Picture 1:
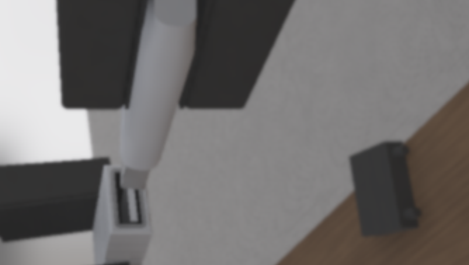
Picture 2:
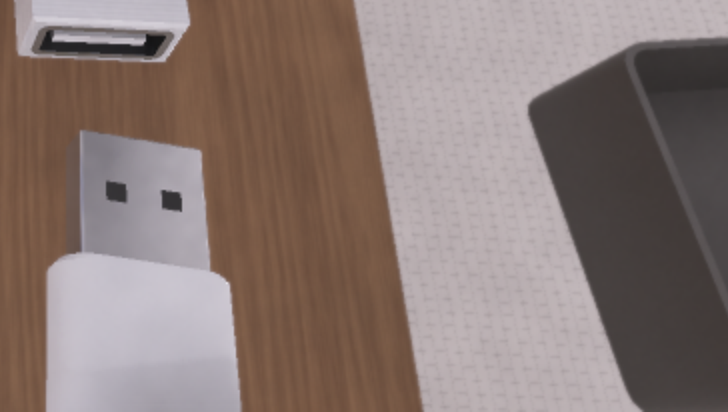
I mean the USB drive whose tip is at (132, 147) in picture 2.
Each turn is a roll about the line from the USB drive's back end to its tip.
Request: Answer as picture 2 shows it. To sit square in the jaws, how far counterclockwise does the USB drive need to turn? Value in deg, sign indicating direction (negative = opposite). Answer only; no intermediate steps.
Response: +5.8

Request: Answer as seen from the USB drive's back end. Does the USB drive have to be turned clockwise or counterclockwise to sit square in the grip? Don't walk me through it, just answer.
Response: counterclockwise

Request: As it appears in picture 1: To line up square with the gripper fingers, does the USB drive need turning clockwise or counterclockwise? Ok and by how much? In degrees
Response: counterclockwise, 5.8°
